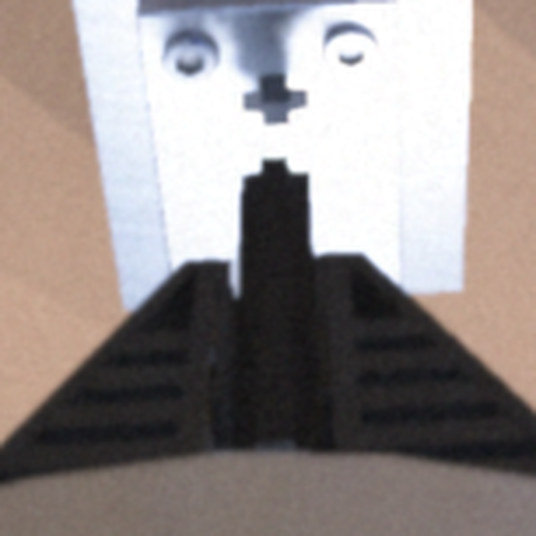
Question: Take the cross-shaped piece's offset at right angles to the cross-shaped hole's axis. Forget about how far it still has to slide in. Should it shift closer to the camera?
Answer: Yes

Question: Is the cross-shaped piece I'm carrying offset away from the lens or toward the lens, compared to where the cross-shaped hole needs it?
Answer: It's offset away from the lens.

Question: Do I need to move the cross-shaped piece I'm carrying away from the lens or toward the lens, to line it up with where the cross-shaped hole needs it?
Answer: I need to move it toward the lens.
